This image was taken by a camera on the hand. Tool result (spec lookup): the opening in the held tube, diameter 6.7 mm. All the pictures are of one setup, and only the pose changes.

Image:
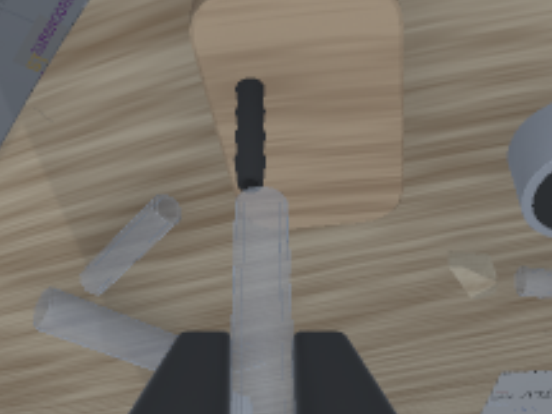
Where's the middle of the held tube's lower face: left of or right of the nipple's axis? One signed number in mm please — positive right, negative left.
2.1
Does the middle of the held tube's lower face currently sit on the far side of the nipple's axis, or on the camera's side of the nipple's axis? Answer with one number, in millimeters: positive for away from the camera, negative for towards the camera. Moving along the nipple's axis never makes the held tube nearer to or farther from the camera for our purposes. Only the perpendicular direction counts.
-0.3
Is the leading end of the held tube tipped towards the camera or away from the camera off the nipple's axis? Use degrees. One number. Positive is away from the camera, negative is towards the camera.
6
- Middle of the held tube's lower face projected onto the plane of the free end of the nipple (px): (261, 183)

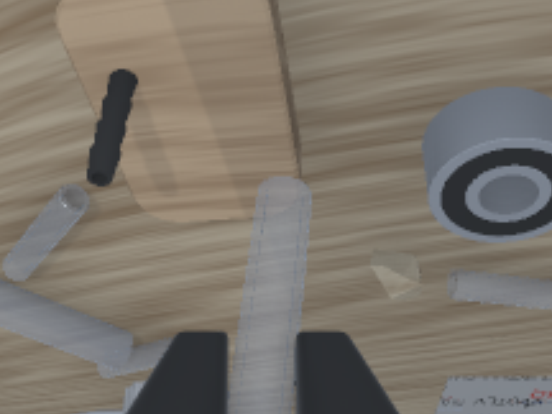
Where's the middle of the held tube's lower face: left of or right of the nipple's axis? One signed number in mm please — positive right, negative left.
34.4
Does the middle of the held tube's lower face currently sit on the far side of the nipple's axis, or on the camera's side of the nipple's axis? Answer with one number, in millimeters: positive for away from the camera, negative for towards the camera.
-5.3
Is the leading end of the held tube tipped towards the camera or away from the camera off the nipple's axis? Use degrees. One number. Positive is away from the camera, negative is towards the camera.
0
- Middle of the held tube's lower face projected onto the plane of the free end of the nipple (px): (285, 183)

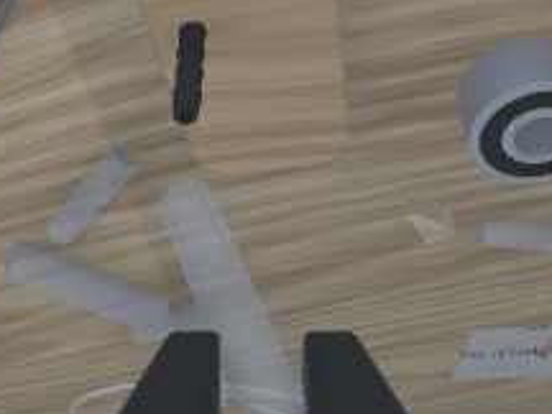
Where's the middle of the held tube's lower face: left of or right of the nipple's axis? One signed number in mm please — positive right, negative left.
0.8
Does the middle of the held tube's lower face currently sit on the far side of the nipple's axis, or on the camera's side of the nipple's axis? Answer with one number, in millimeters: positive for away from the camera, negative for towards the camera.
-1.5
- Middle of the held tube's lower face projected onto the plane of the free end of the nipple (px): (190, 111)

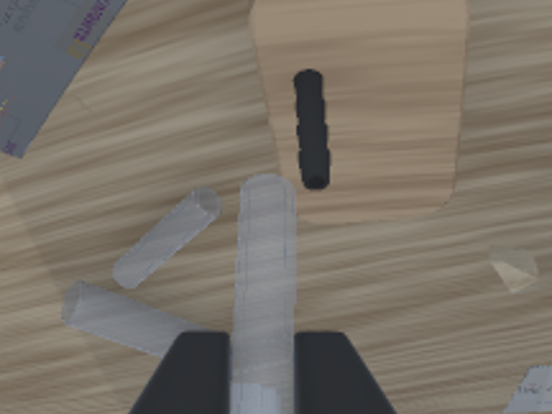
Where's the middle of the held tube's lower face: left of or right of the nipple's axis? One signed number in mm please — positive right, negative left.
-8.8
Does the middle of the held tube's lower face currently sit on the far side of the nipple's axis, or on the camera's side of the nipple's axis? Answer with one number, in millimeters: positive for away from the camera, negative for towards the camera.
0.3
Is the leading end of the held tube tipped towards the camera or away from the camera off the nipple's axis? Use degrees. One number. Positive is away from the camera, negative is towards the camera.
0
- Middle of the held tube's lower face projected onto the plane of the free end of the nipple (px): (267, 185)

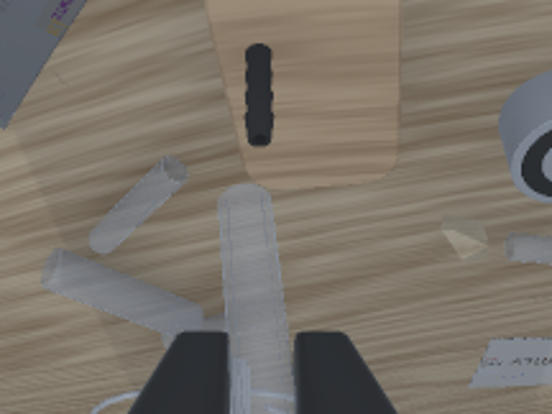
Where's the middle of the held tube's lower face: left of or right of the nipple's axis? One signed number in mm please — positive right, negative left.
-2.9
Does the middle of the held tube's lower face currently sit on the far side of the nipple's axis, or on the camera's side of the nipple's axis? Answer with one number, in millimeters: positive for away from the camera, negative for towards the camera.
-4.2
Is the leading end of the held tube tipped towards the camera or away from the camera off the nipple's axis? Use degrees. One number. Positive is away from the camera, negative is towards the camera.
5
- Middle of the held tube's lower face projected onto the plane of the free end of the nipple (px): (245, 125)

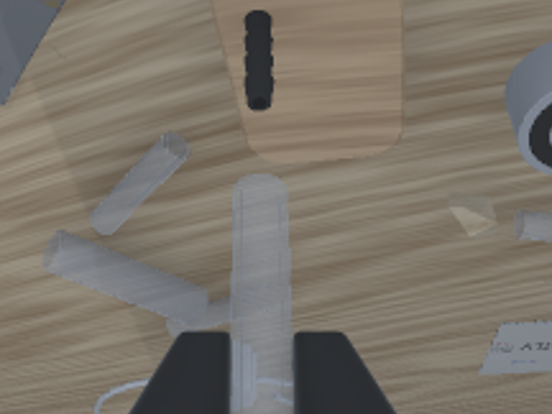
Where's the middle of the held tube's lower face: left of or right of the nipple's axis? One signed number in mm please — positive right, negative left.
0.0
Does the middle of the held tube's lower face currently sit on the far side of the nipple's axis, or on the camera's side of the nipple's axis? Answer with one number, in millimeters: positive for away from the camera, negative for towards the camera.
0.0
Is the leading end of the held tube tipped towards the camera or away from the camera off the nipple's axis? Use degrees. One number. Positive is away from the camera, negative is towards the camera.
0
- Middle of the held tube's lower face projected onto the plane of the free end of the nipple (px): (259, 102)

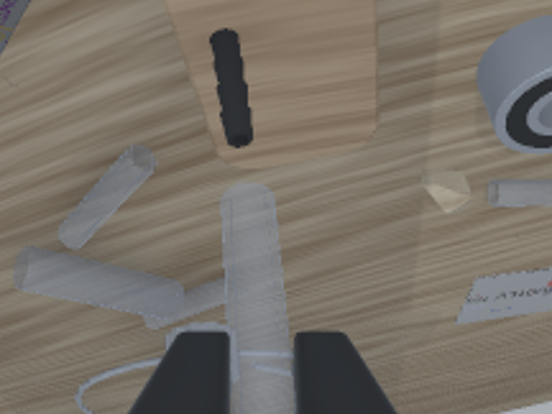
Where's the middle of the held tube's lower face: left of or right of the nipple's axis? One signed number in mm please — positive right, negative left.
-0.2
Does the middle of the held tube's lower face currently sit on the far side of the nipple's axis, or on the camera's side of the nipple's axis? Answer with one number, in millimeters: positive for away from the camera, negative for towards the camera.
2.2
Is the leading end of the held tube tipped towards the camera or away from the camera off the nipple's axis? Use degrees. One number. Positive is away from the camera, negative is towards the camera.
11
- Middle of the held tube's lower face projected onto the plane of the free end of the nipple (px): (239, 146)

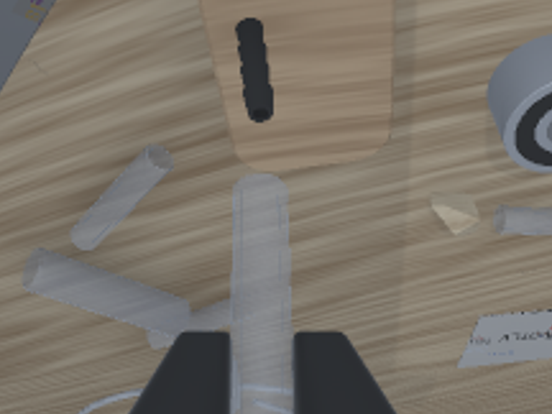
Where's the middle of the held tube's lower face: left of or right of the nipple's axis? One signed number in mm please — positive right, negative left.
-1.8
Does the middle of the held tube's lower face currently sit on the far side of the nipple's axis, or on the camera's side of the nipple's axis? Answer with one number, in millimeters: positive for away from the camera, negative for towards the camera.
0.1
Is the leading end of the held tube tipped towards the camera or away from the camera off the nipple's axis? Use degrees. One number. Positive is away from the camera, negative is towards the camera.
0
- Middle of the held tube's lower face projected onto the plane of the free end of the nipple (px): (251, 115)
